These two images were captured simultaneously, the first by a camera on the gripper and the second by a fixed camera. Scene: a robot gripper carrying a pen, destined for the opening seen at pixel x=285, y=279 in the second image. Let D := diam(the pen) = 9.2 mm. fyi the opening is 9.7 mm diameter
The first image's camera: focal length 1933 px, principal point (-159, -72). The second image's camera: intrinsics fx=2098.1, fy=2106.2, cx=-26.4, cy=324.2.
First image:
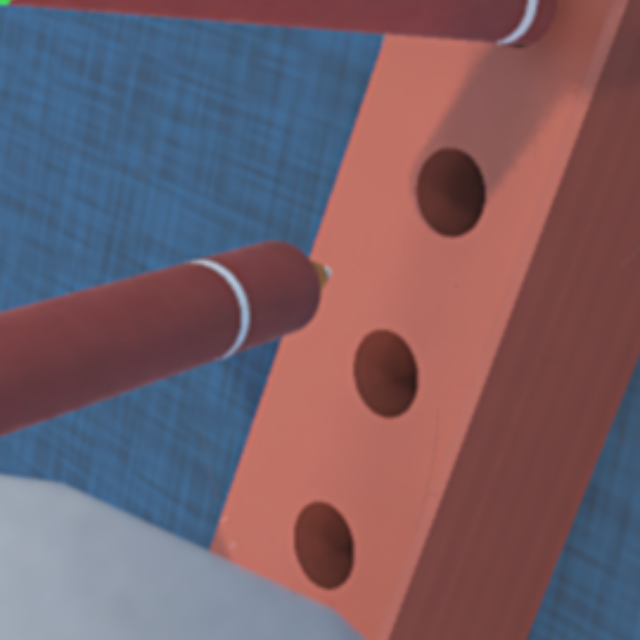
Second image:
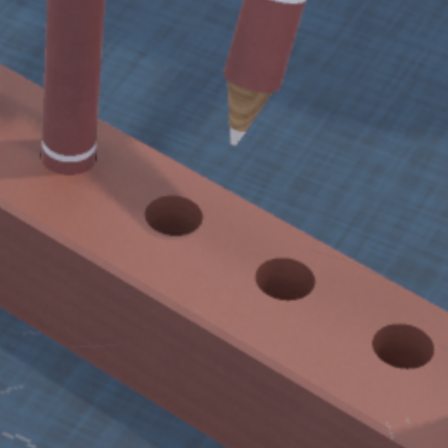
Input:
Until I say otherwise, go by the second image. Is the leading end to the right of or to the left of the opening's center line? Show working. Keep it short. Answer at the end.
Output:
Leading end at (233, 143), opening at (285, 279)
Gap along the axis ≈ 18.2 mm
Pushed straight in, it lands at (223, 225)
Its miss has a component of 68.6 px left
Scale that way ≈ 6.16 px/mm
Offset = 68.6 / 6.16 = 11.1 mm
Answer: left
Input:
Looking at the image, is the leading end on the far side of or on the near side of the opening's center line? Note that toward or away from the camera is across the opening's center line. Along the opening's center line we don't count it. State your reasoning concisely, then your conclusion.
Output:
The second image: leading end at (233, 143), opening at (285, 279)
The first image: leading end at (327, 271), opening at (385, 373)
Let g be the gap along the axis, d the offset away from the second image's camera, and s the offset to the right in the second image
s ≈ -11.1 mm
In the second image it looks 20.0 mm out along the axis: 0.71 g + 0.71 d + 0.02 s = 20.0
In the first image it looks 4.7 mm out along the axis: 0.69 g - 0.72 d + 0.04 s = 4.7
Solving: g = 18.2 mm, d = 10.3 mm
Answer: far side
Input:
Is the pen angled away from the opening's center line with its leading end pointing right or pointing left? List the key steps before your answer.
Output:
Leading end at (233, 143)
20 mm back along its center line: (266, 27)
If it were straight, that would be at (245, 45)
The difference has a component of 17.7 px right
At about 6.56 px/mm, that's 17.7 / 6.56 = 2.7 mm
Its tail end leans asin(2.7 / 20) = 8° that way, so its leading end points left
Answer: left
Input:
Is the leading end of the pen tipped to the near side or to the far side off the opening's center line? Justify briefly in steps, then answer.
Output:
Leading end at (233, 143)
20 mm back along its center line: (266, 27)
If it were straight, that would be at (245, 45)
The difference has a component of 26.9 px to the far side
At about 4.14 px/mm, that's 26.9 / 4.14 = 6.5 mm
Its tail end leans asin(6.5 / 20) = 19° that way, so its leading end points to the near side
Answer: near side
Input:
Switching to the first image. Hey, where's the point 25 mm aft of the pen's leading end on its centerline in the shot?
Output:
(209, 308)
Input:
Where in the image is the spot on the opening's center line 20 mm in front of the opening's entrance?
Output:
(250, 379)
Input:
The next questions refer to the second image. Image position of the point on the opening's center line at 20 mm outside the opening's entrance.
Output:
(299, 188)
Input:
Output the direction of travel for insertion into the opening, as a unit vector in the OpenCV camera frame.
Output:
[0.00, 0.68, 0.73]
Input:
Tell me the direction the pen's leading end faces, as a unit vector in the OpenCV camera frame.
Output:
[-0.20, 0.85, 0.48]
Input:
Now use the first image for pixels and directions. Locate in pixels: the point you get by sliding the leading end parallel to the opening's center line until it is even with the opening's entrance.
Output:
(450, 270)
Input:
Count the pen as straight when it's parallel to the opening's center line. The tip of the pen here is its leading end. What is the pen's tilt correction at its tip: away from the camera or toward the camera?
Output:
The tip needs 19° toward the camera.
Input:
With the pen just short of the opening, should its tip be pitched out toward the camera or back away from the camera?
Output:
Out toward the camera
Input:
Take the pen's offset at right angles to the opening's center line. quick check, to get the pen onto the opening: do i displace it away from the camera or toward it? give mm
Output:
away from the camera, 10.6 mm
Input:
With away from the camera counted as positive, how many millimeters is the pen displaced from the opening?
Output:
-10.6 mm
